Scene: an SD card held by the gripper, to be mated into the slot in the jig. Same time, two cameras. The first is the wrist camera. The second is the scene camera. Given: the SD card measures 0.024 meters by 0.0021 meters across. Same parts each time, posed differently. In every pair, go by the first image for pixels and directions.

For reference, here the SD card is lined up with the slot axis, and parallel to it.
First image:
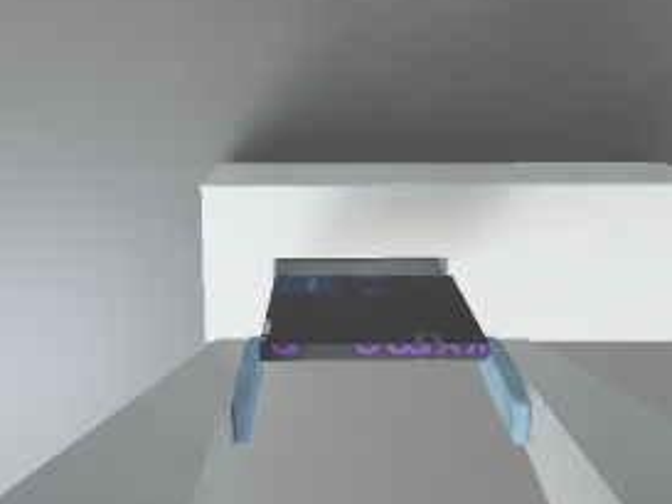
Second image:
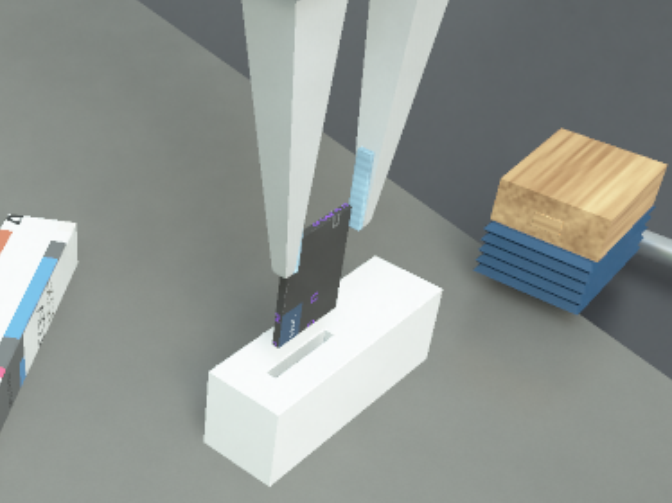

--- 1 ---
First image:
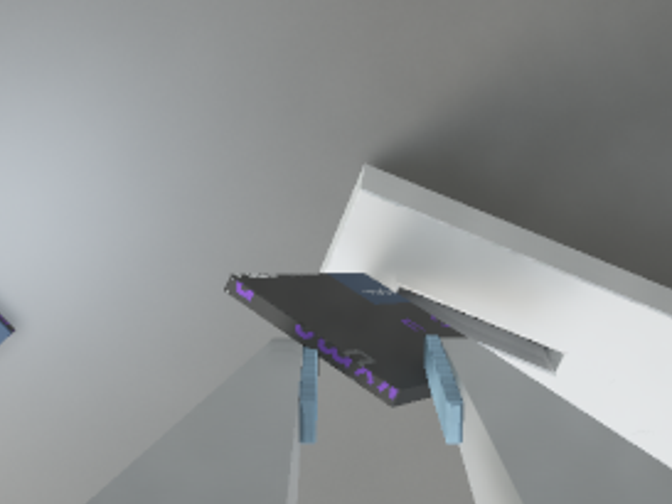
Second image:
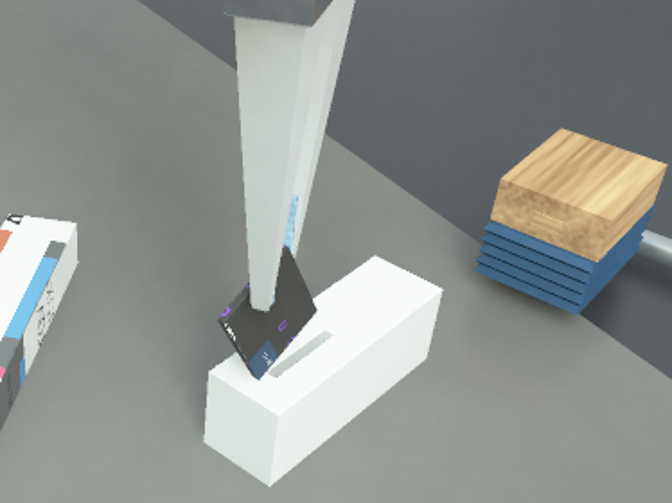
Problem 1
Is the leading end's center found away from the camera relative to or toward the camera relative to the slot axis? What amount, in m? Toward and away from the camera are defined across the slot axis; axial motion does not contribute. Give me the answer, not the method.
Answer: toward, 0.004 m

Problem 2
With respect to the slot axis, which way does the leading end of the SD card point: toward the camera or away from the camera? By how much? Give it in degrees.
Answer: away, 19 degrees

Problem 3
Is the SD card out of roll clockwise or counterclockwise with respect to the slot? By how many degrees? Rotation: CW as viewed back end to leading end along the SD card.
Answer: clockwise, 3 degrees
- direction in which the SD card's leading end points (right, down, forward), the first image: [0.51, 0.02, 0.86]
